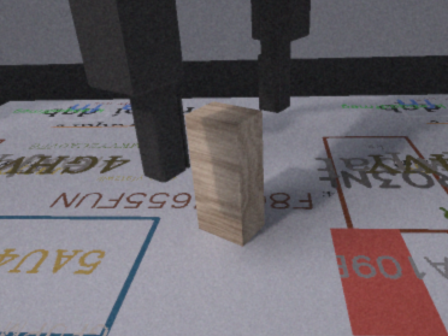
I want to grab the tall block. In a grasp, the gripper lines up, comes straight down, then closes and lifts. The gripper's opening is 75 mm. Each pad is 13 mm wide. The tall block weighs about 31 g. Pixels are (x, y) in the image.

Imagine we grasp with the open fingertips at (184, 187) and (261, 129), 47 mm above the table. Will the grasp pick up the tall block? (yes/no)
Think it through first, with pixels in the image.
Way in: clear.
The fingers overlap it by 24 mm from their tips.
Width at the pads: 23 mm
Once gripped, the pads press on it head-on.
Weight: about 31 g
Center of mass: (228, 174), 0 mm horizontally from the middle of where it's gripped
The pads can hold that.
Answer: yes
